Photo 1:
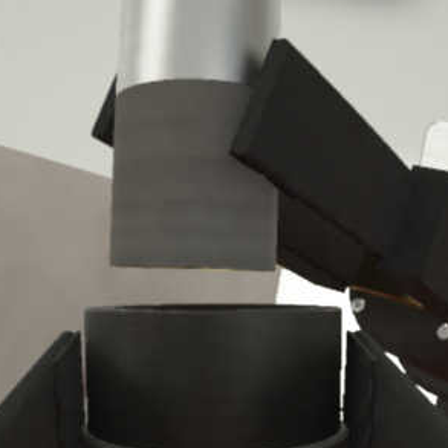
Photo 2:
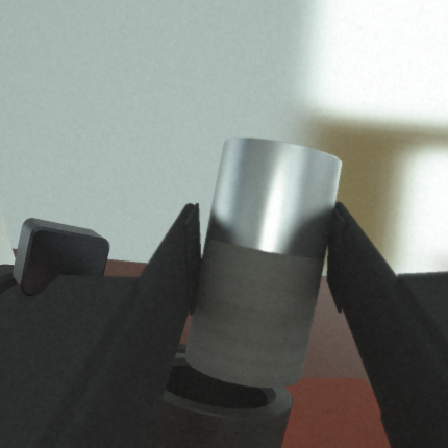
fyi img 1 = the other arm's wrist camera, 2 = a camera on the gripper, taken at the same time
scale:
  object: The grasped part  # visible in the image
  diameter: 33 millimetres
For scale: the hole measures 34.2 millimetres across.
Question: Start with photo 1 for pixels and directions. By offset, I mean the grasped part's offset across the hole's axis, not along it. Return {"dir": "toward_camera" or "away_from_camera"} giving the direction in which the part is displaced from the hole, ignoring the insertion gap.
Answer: {"dir": "away_from_camera"}
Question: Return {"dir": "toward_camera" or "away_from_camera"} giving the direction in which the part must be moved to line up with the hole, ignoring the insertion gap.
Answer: {"dir": "toward_camera"}
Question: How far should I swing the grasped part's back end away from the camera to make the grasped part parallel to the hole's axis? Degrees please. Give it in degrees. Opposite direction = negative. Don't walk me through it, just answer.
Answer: 1
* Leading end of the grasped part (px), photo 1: (192, 269)
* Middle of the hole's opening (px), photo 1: (213, 306)
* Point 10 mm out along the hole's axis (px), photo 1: (213, 253)
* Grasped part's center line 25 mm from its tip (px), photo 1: (196, 145)
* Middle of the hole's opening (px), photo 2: (211, 381)
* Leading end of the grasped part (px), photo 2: (243, 366)
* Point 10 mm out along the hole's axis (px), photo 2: (218, 349)
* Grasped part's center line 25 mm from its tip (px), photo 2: (259, 280)
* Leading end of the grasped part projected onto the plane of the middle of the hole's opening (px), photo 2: (237, 389)
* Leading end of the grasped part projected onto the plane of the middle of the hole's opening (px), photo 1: (192, 305)
